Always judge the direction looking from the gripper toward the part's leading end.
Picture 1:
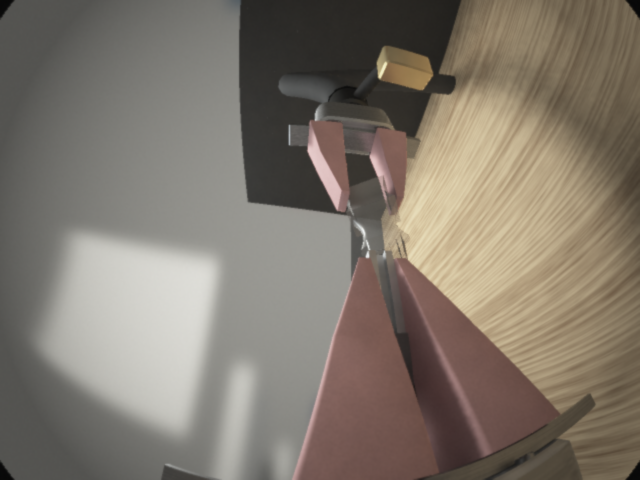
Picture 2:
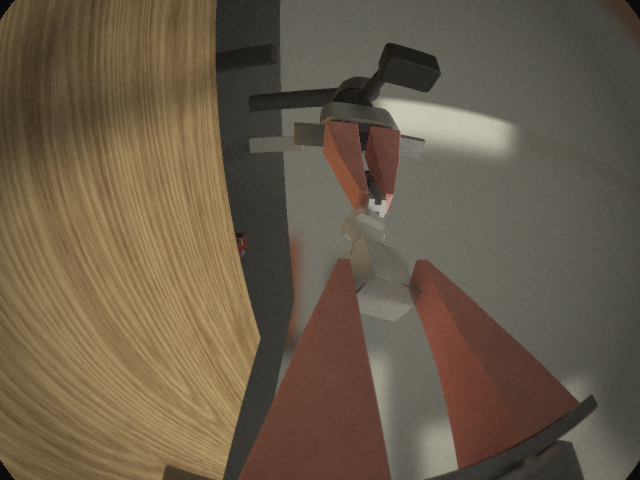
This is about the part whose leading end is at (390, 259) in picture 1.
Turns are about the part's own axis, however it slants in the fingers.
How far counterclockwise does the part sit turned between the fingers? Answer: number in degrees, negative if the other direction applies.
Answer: -28
